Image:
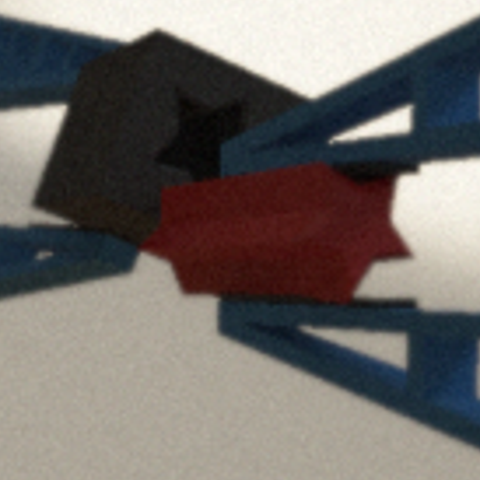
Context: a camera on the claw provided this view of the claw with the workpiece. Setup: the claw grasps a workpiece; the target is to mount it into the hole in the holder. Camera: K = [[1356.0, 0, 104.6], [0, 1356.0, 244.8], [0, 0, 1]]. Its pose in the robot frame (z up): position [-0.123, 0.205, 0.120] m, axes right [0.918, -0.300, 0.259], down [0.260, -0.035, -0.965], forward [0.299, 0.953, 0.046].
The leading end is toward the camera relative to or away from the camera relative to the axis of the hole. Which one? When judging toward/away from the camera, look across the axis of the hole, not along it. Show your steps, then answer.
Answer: Leading end at [185, 238], hole at [209, 145]
Gap along the axis ≈ 0.2 mm
Pushed straight in, it lands at [185, 238]
Its miss has a component of 38.1 px toward the camera
Scale that way ≈ 8.17 px/mm
Offset = 38.1 / 8.17 = 4.7 mm
So: Toward
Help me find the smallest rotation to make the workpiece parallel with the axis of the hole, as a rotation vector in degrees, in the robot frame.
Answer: [0, 0, 0]
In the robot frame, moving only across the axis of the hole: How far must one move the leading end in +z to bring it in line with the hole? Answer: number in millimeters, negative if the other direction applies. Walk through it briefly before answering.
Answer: Move down in the image ≈ -10.0 mm, along [0.40, -0.05, -0.91]
Move away from the camera ≈ 4.7 mm, along [0.92, 0.02, 0.40]
z: -10.0 × -0.91 + 4.7 × 0.4 = 11.0 mm
So: 11.0
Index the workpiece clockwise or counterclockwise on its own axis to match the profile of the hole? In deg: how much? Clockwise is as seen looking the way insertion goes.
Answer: Counterclockwise, 3 deg
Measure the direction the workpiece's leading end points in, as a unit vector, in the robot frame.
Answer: [0.00, 1.00, -0.06]
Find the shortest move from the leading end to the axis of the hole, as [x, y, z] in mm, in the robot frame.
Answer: [0.3, 0.6, 11.0]
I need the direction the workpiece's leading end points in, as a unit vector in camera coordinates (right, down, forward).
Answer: [-0.31, 0.02, 0.95]
